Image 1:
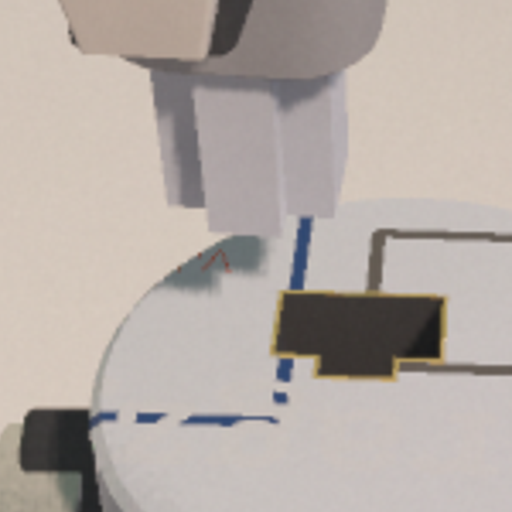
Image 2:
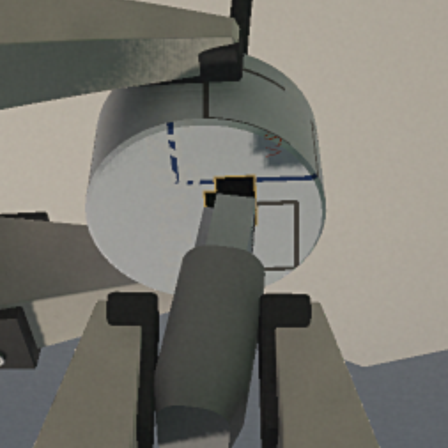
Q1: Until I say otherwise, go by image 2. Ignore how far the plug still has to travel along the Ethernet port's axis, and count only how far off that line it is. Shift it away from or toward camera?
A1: Away
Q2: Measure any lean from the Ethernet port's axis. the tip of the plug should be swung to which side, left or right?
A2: left
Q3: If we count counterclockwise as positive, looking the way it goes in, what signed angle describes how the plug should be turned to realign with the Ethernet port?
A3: 4°
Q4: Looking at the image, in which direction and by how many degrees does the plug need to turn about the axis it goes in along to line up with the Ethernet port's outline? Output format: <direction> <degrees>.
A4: counterclockwise 4
